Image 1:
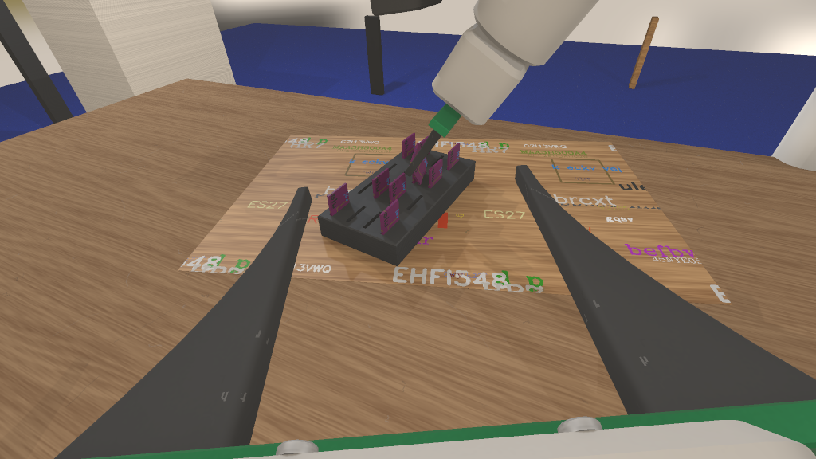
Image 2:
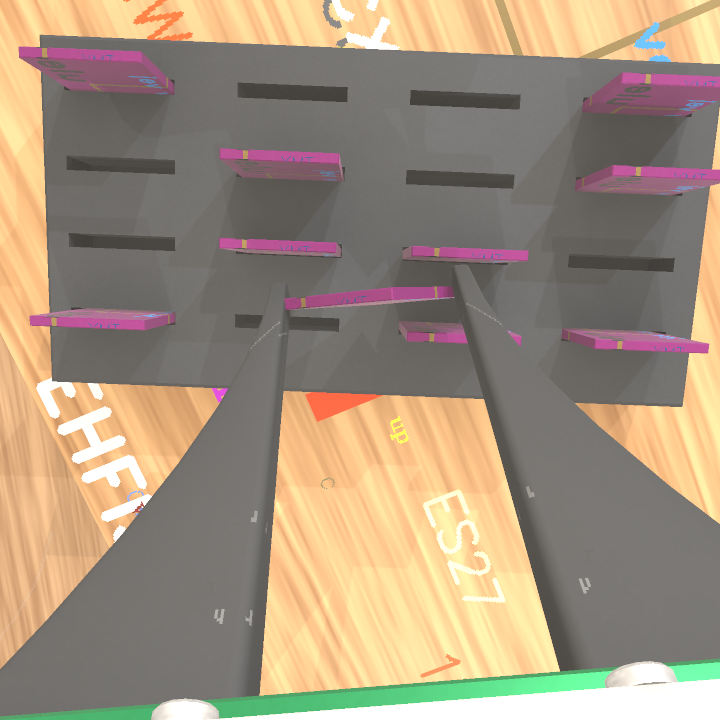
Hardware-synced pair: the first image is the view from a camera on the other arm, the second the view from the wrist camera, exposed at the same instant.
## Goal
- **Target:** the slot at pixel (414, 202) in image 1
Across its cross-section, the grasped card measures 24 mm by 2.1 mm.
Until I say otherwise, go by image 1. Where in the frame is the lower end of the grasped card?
(423, 173)

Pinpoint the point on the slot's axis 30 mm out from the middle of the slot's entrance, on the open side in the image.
(414, 172)

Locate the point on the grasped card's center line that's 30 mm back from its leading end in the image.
(414, 156)

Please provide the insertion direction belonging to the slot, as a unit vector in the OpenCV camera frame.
[0.03, 0.78, 0.62]

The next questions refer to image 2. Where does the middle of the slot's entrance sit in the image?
(287, 323)

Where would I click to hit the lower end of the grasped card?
(419, 296)

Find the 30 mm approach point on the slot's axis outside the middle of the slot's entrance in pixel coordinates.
(267, 336)

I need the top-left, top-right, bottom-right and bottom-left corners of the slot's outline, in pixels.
(235, 314), (339, 318), (338, 331), (234, 327)

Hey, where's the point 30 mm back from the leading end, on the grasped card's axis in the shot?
(340, 299)

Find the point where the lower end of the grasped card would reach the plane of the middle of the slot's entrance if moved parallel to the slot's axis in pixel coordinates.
(414, 294)

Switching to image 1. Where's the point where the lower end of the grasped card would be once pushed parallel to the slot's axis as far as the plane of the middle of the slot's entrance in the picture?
(423, 184)

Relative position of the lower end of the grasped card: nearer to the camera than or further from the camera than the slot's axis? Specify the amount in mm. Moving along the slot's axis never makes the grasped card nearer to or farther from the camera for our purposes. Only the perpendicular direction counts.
further, 30 mm

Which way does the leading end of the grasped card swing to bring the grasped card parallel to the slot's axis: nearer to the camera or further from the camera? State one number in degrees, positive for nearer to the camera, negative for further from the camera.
+30

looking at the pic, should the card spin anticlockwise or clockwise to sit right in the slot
clockwise

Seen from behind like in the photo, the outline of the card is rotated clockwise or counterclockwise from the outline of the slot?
counterclockwise
